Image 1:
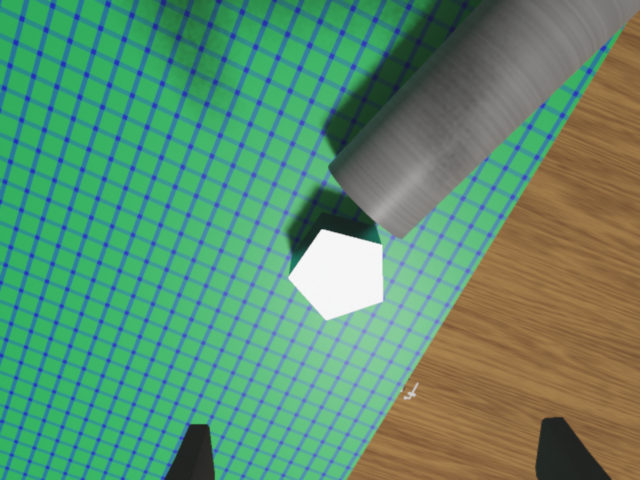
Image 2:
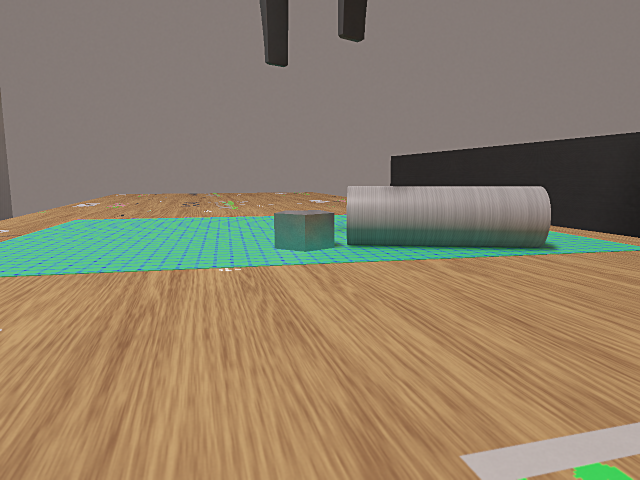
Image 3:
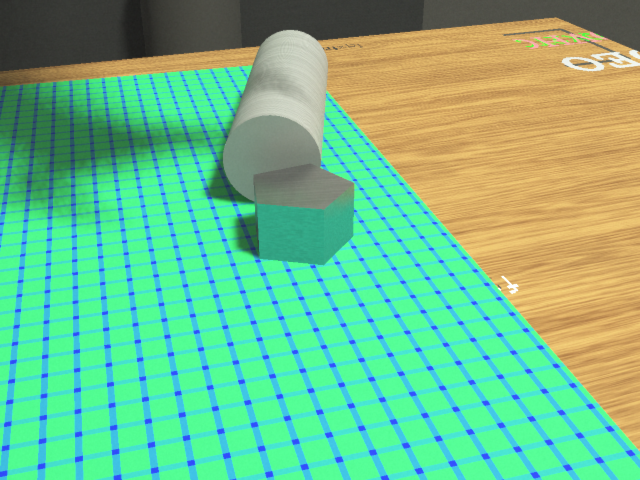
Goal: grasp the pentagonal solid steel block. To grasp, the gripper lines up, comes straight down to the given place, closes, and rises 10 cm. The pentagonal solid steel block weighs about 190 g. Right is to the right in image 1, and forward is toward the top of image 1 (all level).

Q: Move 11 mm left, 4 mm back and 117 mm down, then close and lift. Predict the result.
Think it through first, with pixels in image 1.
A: Open fingertips: (238, 266) and (408, 262)
Their height above the table: 7 mm
Way in: clear.
The fingers overlap it by 17 mm from their tips.
Width at the pads: 37 mm
Once gripped, the pads press on it head-on.
Weight: about 190 g
Center of mass: (339, 264), 3 mm horizontally from the middle of where it's gripped
The pads can hold that.
Answer: It's held firmly, and lifts cleanly.
